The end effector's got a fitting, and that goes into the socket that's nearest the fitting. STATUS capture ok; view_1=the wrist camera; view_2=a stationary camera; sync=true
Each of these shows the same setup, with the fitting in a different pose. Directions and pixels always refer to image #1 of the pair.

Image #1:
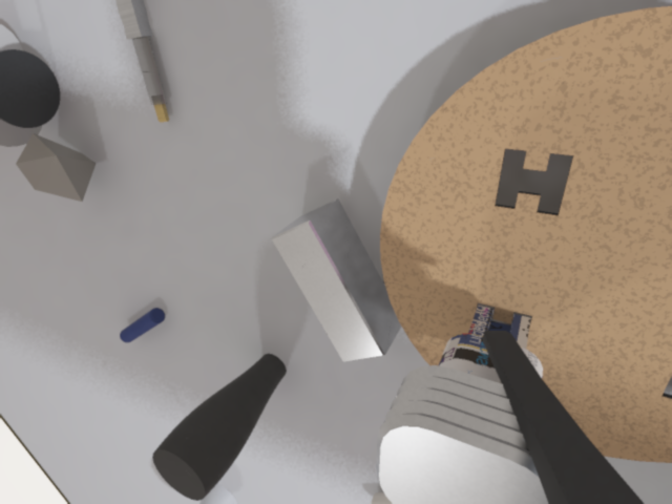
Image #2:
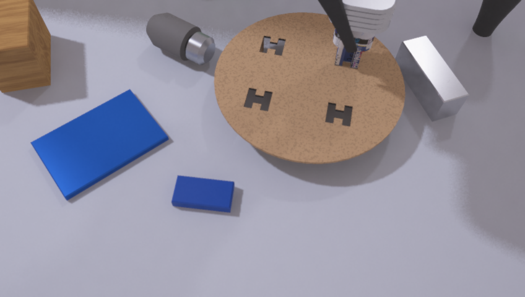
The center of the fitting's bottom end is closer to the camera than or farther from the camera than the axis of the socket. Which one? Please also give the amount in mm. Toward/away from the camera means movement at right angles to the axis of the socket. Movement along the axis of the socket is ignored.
0.0 mm
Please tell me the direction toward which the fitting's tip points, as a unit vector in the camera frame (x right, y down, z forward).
[0.44, -0.43, 0.79]

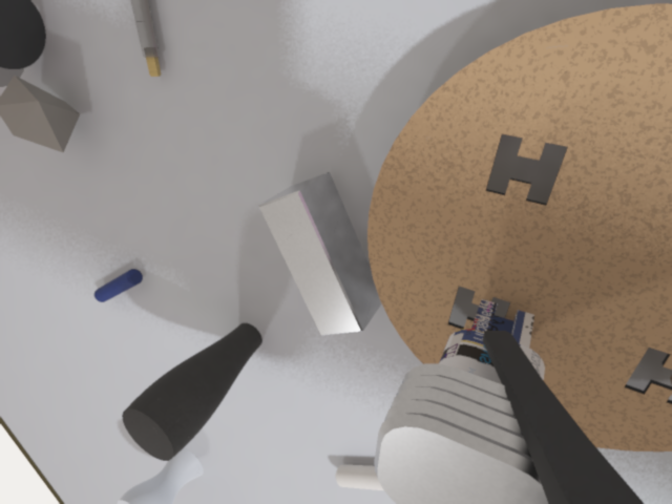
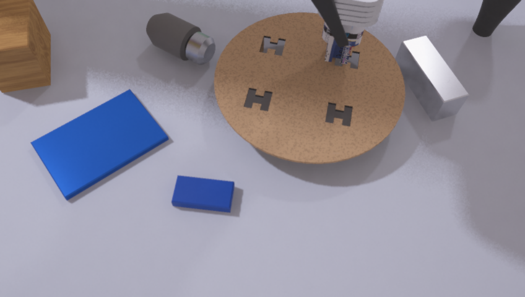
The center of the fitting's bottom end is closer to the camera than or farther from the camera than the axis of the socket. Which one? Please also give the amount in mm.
0.0 mm
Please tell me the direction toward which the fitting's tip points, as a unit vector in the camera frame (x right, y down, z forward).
[0.45, -0.46, 0.77]
